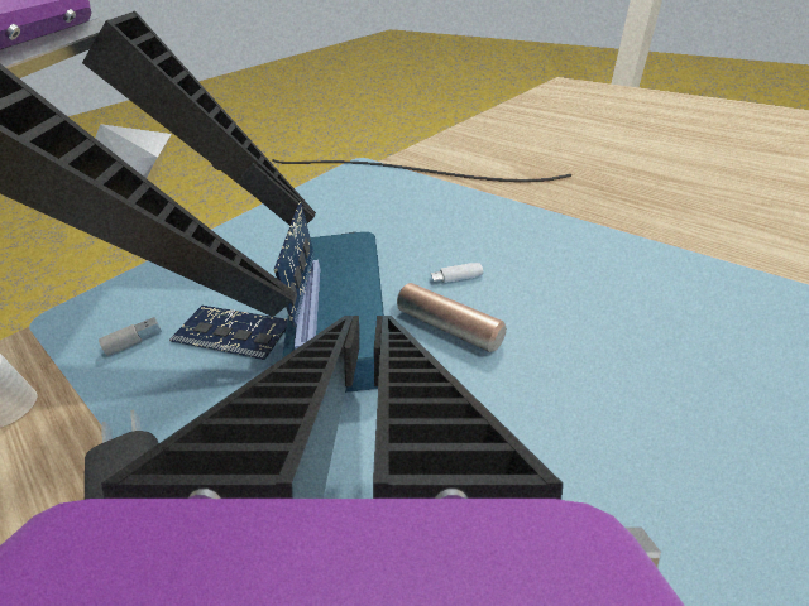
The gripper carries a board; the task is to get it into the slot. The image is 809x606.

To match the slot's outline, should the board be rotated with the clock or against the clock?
against
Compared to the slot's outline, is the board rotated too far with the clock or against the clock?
with
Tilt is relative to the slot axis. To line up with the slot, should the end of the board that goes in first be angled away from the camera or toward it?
away
